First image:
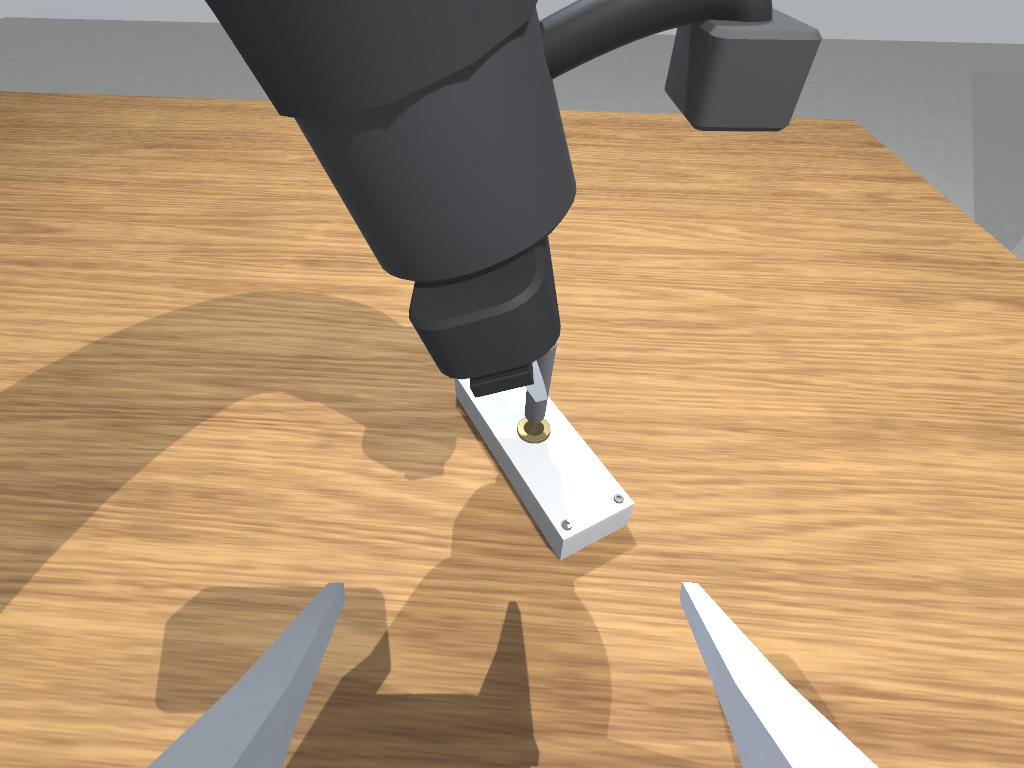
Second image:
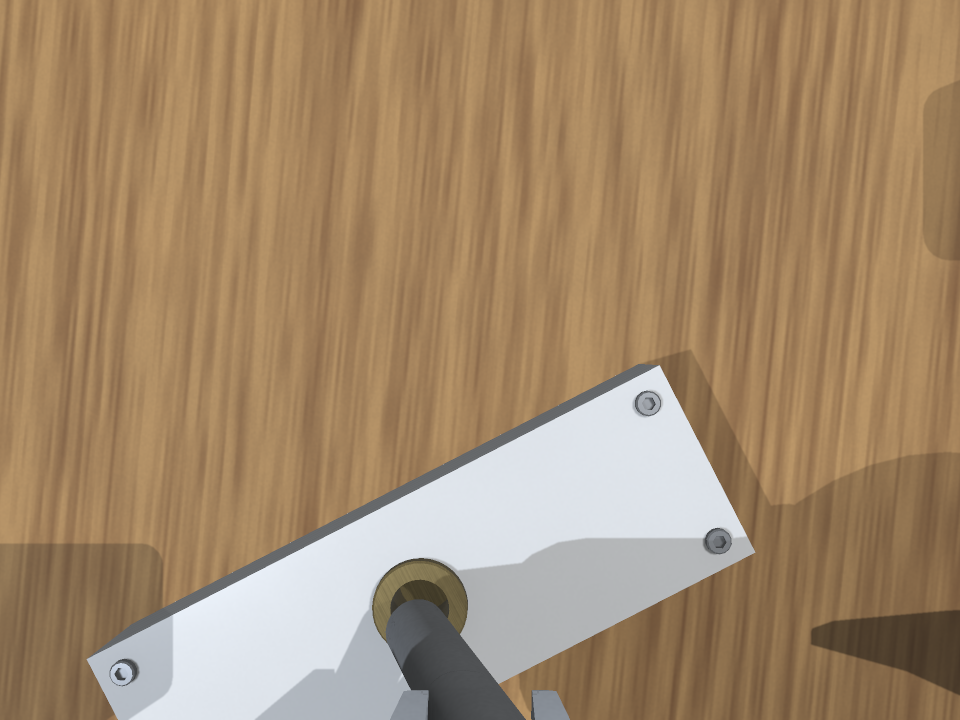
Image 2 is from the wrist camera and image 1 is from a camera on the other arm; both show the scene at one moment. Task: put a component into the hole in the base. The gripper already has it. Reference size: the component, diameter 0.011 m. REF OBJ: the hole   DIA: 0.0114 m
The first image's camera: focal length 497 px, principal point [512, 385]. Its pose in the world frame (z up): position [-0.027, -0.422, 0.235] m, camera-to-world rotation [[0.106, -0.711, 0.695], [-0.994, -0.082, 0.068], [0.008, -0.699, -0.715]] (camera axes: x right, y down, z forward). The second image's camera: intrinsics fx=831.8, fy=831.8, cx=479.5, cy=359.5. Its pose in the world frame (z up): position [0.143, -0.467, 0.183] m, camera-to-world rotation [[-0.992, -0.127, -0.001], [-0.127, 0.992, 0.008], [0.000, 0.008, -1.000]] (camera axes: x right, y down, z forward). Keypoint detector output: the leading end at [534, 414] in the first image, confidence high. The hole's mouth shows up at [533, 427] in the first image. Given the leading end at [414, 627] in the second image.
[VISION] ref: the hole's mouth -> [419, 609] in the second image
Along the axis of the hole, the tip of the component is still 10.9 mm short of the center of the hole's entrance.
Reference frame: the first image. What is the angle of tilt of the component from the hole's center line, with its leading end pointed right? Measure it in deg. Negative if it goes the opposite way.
-1.5
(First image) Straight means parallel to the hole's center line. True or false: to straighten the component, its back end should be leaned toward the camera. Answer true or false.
false
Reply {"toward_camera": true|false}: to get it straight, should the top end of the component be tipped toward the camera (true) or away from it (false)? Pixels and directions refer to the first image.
{"toward_camera": false}
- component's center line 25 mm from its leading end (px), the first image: [537, 393]
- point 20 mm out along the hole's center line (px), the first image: [535, 403]
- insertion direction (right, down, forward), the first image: [-0.01, 0.70, 0.72]
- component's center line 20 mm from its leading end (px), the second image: [440, 668]
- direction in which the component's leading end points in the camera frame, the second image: [-0.28, -0.01, 0.96]
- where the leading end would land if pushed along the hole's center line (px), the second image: [419, 609]
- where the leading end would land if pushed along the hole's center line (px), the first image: [533, 427]
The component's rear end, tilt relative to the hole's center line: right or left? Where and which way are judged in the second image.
right
